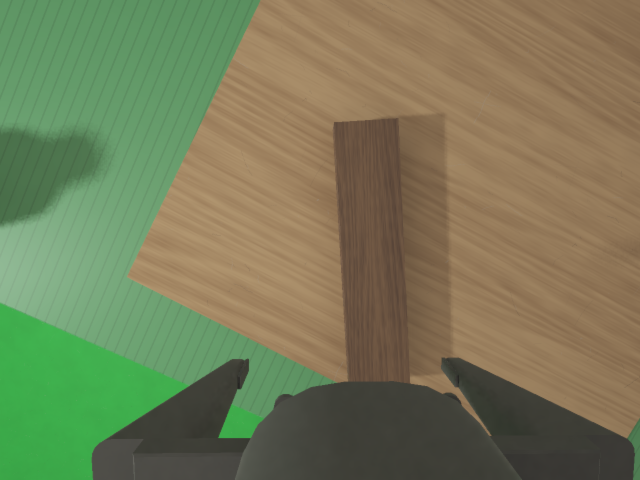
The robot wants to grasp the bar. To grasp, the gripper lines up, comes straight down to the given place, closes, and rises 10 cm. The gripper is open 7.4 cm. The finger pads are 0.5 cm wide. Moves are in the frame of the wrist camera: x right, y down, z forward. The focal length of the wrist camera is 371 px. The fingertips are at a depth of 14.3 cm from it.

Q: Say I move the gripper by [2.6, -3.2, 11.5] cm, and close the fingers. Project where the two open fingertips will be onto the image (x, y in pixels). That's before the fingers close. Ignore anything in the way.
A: [318, 263] and [424, 262]

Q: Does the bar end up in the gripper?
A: Yes

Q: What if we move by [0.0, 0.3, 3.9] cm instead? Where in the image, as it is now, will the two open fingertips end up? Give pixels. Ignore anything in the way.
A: [264, 344] and [415, 343]

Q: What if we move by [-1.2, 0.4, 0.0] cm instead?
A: [219, 375] and [411, 374]

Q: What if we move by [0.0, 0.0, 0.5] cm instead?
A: [251, 360] and [437, 359]

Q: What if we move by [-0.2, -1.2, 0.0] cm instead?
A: [243, 332] and [435, 331]

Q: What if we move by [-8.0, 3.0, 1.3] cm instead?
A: [65, 426] and [241, 424]

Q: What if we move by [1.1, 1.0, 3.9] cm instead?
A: [286, 358] and [437, 357]

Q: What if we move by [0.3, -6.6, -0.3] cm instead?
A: [254, 191] and [451, 190]

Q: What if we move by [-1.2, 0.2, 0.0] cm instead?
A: [217, 369] and [409, 368]
